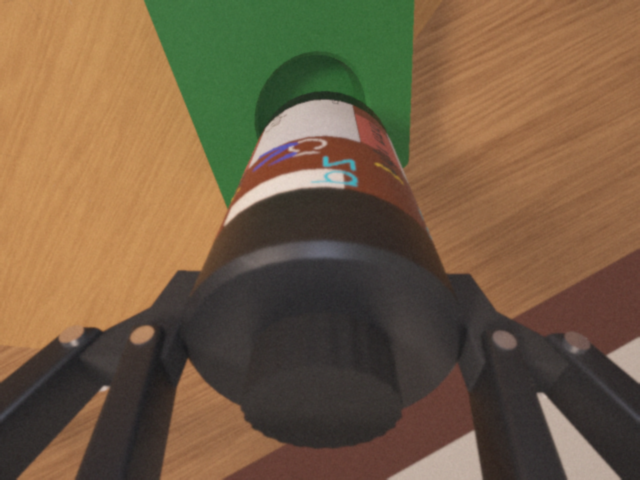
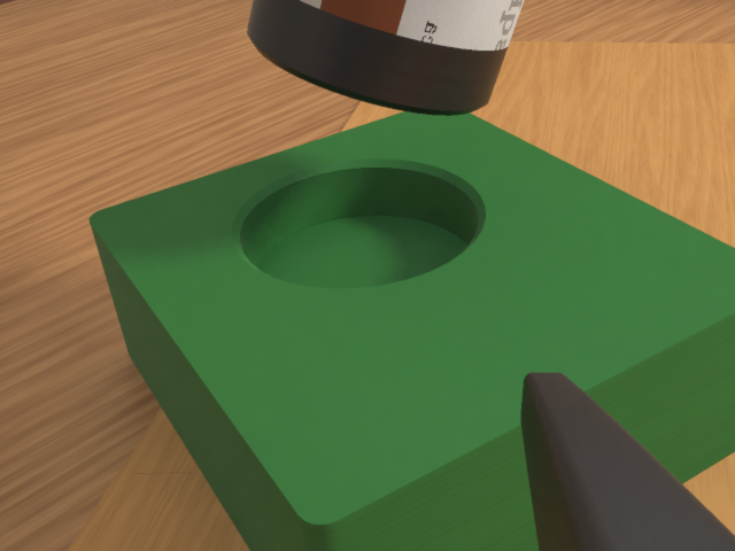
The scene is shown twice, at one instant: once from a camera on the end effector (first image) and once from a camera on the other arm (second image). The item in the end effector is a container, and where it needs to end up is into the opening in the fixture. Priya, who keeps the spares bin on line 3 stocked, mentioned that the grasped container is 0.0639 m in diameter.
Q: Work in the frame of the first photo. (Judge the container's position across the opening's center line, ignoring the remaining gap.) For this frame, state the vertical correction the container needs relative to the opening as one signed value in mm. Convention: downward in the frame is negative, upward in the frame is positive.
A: +6 mm
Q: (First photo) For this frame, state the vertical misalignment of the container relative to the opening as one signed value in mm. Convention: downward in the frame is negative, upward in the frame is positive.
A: -6 mm
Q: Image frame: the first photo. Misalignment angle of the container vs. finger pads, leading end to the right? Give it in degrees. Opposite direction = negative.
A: 0
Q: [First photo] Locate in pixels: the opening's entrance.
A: [315, 119]
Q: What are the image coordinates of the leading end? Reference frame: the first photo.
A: [324, 159]
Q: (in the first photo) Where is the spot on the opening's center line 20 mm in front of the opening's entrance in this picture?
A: [327, 132]
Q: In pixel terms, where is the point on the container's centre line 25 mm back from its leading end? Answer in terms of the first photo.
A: [324, 182]
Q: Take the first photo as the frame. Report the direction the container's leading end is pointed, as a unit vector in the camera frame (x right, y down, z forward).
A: [0.01, -0.59, 0.80]
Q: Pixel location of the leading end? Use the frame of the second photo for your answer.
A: [368, 68]
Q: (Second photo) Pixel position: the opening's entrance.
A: [357, 215]
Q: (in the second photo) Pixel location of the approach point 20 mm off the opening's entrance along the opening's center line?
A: [351, 149]
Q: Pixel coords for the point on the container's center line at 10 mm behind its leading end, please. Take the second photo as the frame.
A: [379, 30]
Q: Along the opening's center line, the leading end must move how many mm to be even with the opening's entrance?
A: 38 mm
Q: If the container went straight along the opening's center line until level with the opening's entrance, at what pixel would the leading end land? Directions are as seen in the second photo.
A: [379, 199]
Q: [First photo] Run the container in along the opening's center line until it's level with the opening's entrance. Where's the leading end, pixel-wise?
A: [300, 131]
